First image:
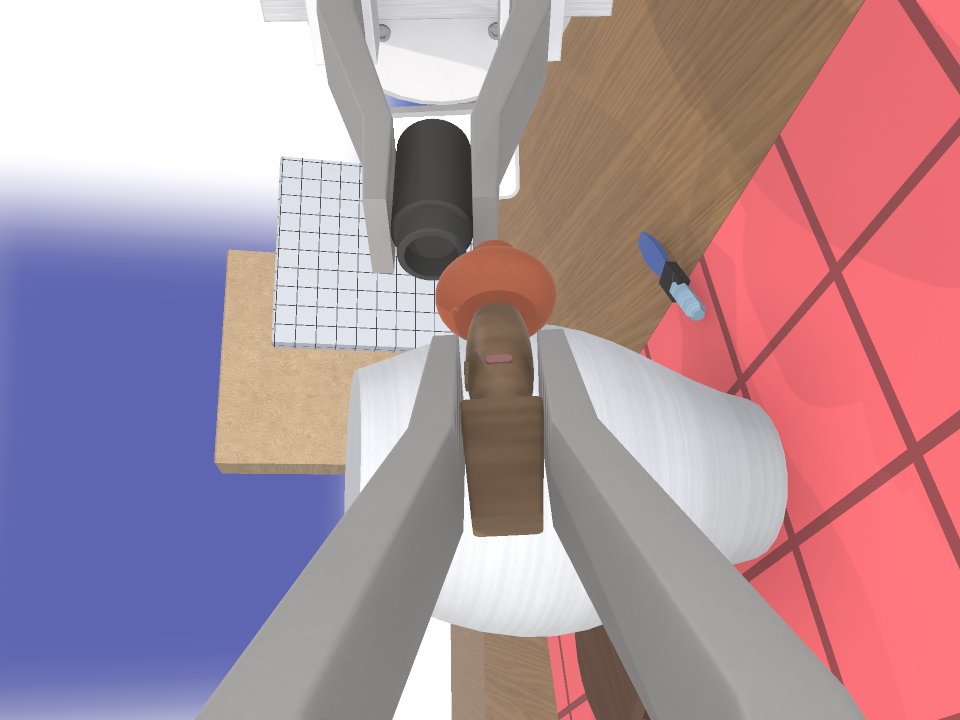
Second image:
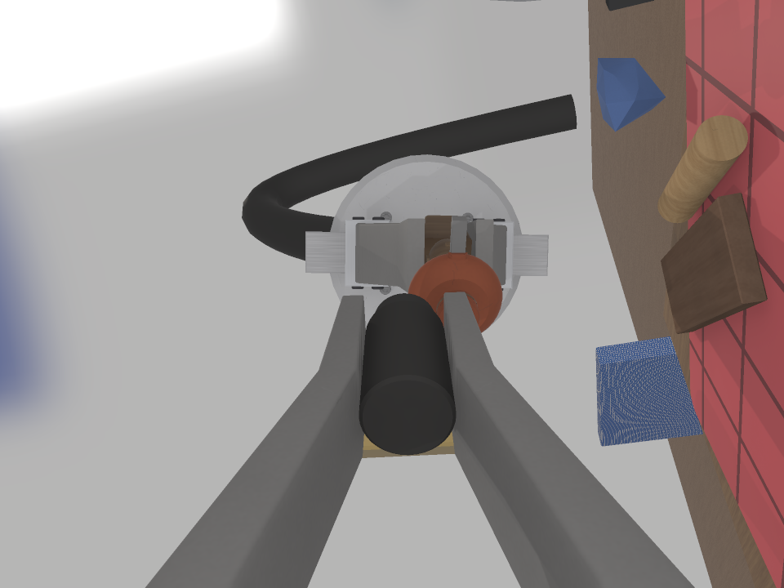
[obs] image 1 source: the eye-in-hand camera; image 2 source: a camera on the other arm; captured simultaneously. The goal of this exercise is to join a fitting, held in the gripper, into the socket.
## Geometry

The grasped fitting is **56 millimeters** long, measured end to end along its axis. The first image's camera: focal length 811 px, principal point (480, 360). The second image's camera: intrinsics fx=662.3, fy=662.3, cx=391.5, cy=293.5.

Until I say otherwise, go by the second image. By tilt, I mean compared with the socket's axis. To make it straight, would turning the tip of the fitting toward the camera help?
Yes
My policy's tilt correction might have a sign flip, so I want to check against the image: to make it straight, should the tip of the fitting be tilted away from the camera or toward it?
The tip should be tilted toward the camera.
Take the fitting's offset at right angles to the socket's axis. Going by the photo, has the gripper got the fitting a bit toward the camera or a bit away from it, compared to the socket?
A bit away from the camera, 2 mm.
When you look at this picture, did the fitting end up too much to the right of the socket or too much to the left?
right
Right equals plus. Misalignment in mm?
12 mm
